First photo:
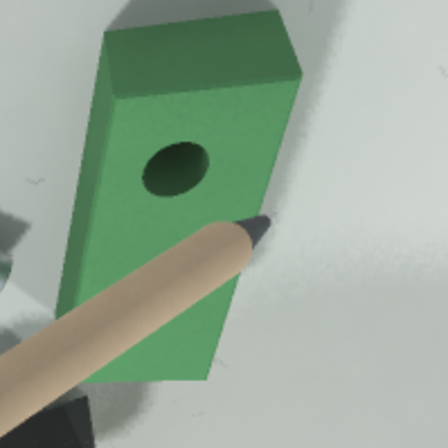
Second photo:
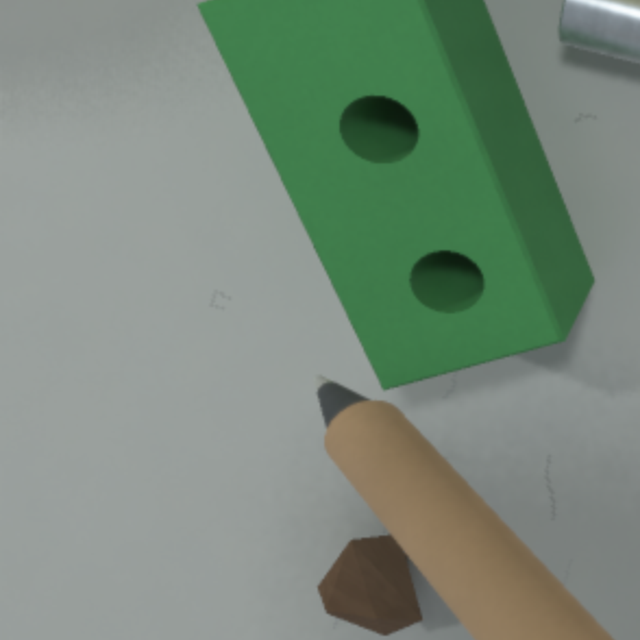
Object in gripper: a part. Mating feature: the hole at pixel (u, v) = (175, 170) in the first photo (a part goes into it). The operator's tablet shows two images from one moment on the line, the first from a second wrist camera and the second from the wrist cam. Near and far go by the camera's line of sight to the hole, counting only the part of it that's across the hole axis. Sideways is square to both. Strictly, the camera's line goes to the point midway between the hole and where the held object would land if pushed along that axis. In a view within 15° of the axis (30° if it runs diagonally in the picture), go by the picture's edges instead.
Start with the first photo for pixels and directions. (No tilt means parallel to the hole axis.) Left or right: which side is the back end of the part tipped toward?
Left

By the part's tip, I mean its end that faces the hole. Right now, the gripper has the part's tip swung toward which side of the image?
Right

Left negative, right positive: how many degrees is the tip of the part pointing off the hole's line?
25°

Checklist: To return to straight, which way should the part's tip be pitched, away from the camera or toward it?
The tip should be pitched 25° toward the camera.

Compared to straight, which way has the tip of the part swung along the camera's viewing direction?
Away from the camera

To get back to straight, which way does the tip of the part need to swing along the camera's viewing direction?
Toward the camera

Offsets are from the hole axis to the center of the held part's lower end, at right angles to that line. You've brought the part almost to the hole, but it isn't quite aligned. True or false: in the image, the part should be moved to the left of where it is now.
True

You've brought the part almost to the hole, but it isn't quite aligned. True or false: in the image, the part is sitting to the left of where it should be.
False
